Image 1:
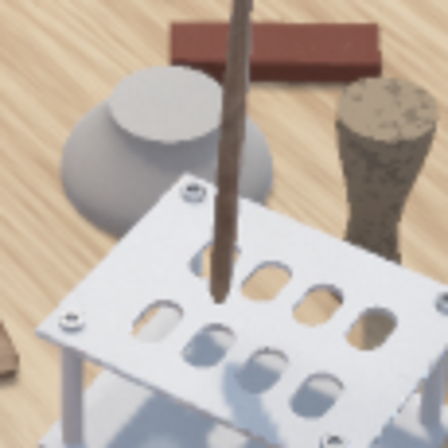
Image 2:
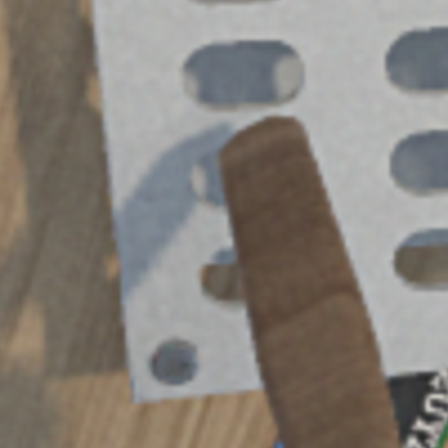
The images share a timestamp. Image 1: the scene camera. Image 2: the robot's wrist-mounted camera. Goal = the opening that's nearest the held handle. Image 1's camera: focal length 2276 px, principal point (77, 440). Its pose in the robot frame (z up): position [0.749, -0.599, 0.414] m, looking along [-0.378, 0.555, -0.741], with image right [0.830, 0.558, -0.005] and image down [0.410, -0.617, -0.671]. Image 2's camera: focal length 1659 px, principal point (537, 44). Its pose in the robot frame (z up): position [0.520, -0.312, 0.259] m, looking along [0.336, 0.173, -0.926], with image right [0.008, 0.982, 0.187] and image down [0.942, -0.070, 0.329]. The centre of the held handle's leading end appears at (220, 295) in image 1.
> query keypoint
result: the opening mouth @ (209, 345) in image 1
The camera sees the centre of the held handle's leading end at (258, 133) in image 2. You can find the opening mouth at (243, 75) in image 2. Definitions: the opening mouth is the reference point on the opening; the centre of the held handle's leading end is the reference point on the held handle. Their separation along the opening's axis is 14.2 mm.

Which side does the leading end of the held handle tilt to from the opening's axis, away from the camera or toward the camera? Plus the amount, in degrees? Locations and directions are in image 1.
toward, 4°

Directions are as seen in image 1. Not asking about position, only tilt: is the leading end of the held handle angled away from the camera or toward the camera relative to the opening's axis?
toward

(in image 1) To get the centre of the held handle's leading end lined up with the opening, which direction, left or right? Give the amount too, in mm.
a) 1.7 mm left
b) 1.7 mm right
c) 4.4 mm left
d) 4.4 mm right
a

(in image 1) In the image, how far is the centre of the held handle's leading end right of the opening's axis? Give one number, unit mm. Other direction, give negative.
1.7

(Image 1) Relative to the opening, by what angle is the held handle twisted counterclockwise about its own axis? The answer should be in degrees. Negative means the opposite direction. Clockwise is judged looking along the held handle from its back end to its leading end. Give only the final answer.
23

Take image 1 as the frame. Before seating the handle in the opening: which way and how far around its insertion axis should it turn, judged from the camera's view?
clockwise 23°

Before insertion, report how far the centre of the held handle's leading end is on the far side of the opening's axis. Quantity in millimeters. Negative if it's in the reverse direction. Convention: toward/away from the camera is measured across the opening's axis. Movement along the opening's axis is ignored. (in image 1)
0.3
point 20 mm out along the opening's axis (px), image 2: (248, 143)
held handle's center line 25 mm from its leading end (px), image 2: (284, 229)
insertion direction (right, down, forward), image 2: [-0.19, -0.33, 0.93]
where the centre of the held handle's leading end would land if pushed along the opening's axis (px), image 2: (254, 86)
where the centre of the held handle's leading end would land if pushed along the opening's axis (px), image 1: (217, 345)

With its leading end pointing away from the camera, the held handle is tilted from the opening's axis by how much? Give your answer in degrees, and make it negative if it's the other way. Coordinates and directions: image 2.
1

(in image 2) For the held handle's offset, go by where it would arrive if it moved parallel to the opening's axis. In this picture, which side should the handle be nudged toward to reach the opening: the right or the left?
It should be nudged toward the left.

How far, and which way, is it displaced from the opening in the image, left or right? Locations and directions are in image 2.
1.1 mm right
